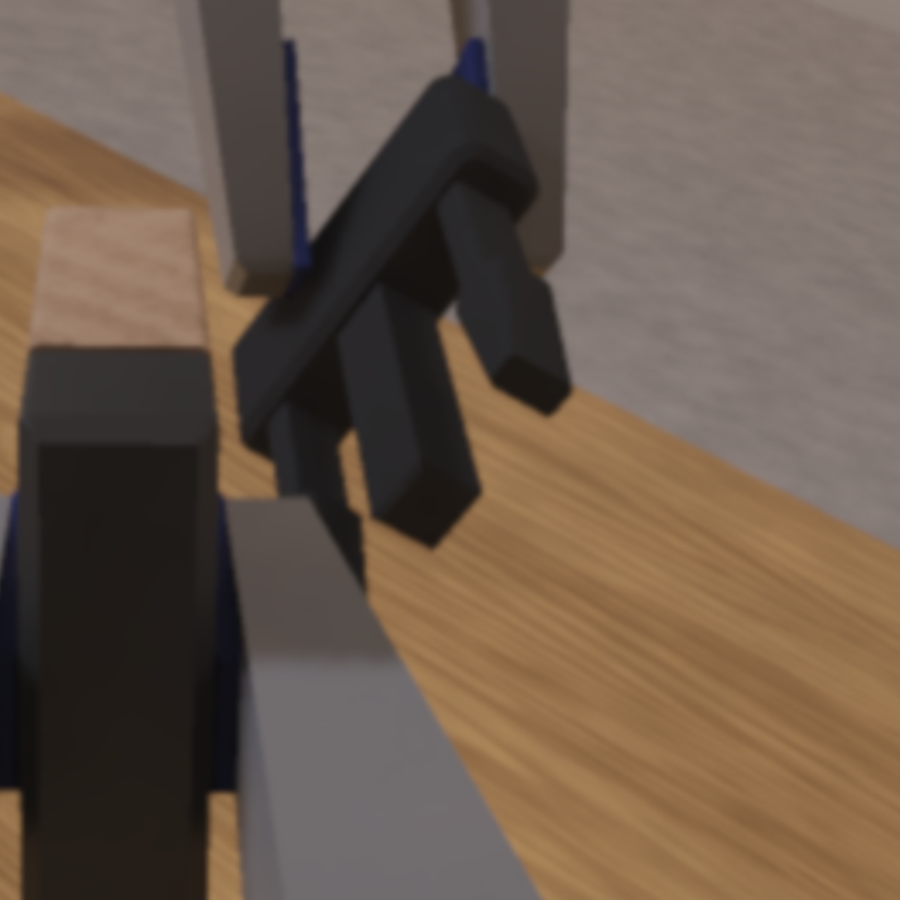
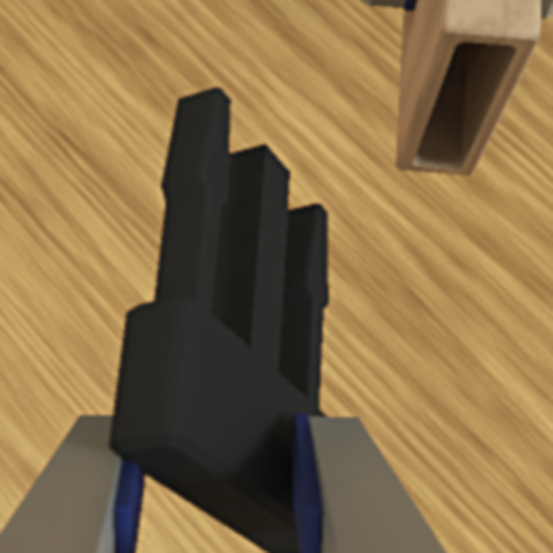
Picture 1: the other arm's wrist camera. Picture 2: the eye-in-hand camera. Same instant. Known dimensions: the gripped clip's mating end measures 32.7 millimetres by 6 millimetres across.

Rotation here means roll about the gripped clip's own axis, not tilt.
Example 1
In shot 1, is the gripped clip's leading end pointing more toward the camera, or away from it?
Toward
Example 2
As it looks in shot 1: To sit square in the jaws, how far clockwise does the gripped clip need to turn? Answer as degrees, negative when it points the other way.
-30
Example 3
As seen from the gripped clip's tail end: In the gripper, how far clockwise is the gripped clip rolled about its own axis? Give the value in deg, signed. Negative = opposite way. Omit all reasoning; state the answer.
-30
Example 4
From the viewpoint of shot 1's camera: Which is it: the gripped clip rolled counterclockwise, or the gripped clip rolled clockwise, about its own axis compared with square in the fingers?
Clockwise
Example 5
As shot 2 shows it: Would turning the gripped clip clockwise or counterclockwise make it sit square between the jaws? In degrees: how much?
30° clockwise
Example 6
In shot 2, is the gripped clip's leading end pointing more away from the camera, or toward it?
Away
